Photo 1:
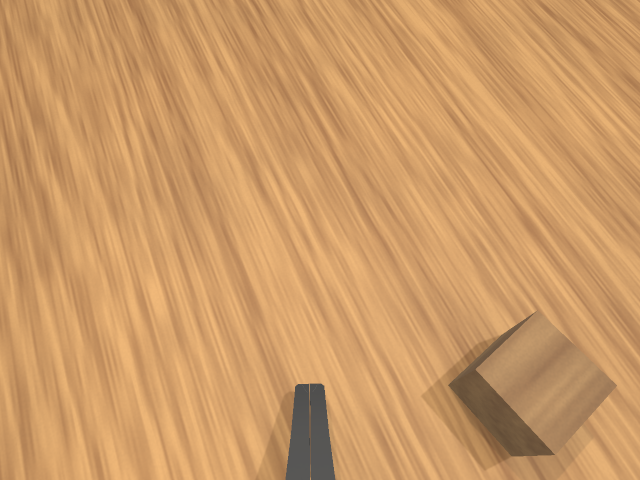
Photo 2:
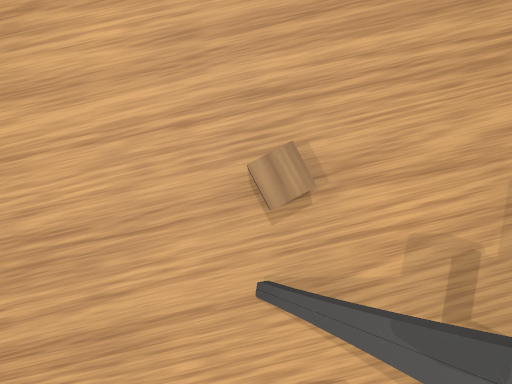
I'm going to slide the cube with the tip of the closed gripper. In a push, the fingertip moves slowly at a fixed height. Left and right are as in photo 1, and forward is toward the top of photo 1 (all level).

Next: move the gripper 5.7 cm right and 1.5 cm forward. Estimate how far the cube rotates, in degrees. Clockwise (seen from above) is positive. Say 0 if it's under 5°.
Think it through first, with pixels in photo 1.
The push goes from [309, 392] to [492, 342].
In photo 1, it goes mostly right.
The center of mass is at [524, 385]. Projected to the push's height, it's at [513, 389].
The push's line passes above the center of mass.
Pushing right, above the center of mass, turns it clockwise.
Answer: 29

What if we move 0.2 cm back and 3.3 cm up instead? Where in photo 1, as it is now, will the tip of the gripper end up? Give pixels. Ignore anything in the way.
[309, 380]
